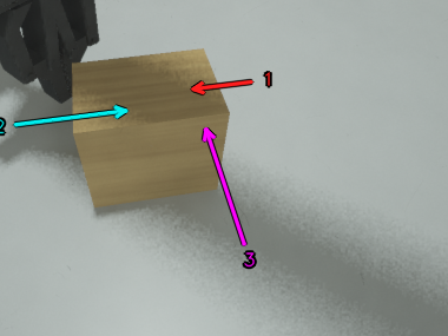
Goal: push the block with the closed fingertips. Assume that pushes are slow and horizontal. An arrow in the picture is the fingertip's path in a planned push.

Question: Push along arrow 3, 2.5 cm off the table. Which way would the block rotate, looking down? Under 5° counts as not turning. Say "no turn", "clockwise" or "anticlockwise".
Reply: anticlockwise
